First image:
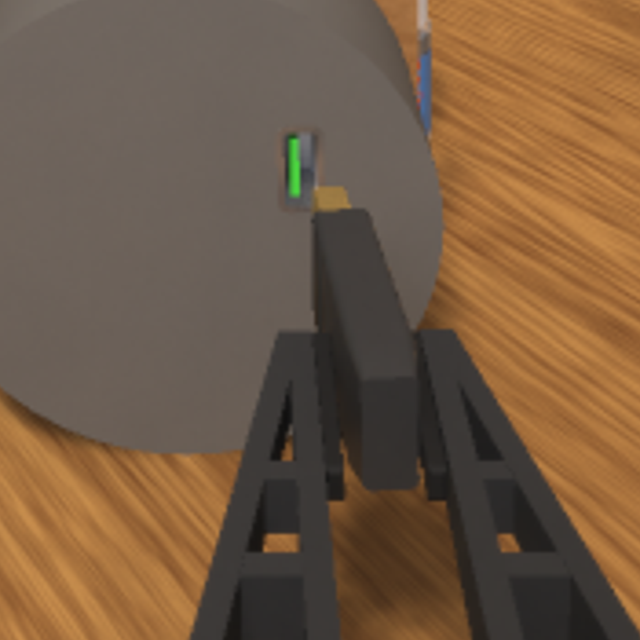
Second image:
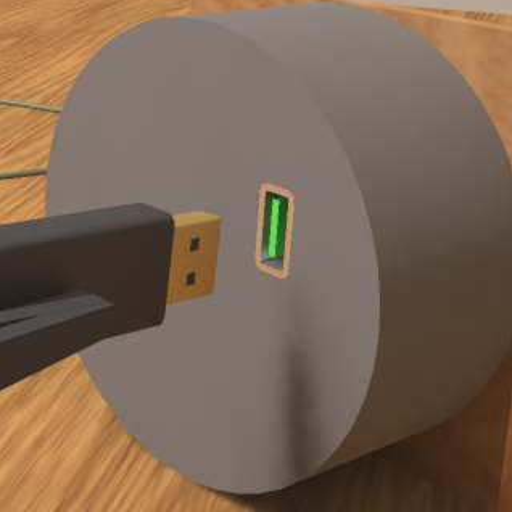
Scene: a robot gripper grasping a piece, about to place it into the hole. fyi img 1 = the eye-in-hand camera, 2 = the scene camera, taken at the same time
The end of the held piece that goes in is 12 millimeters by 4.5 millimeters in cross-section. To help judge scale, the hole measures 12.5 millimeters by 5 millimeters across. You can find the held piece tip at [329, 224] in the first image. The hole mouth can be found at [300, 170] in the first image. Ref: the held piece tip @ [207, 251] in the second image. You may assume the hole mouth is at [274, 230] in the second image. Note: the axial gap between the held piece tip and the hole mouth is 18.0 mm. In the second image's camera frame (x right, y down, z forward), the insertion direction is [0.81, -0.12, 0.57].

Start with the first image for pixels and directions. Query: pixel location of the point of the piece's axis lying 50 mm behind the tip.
[389, 431]
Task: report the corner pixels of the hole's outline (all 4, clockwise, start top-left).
[283, 133], [316, 133], [317, 205], [285, 206]
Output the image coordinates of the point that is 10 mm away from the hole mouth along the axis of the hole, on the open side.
[303, 202]
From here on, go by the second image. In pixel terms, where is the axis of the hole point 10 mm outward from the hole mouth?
[229, 241]
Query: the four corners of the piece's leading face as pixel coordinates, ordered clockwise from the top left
[200, 209], [223, 217], [214, 294], [192, 285]
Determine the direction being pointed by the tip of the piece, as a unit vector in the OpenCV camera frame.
[0.76, -0.07, 0.64]
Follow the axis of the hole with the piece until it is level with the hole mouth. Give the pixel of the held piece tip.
[290, 231]
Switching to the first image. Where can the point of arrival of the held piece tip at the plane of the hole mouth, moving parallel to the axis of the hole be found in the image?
[321, 164]
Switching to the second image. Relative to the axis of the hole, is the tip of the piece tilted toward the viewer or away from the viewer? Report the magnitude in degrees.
Away, 5°
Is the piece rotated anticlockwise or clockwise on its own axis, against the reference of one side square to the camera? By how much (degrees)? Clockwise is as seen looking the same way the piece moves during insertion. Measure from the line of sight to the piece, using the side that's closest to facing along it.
Clockwise, 25°
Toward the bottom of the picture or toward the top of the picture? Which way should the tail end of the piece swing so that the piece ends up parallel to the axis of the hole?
Down
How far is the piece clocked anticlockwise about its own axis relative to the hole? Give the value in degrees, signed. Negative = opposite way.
0
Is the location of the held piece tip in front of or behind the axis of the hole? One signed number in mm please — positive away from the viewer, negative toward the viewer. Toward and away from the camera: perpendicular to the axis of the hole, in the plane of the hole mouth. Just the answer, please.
-3.3
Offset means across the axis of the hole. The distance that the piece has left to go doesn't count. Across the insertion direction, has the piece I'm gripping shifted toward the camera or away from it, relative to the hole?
It has shifted toward the camera.
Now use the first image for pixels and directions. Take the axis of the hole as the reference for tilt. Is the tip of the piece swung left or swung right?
It's swung left.
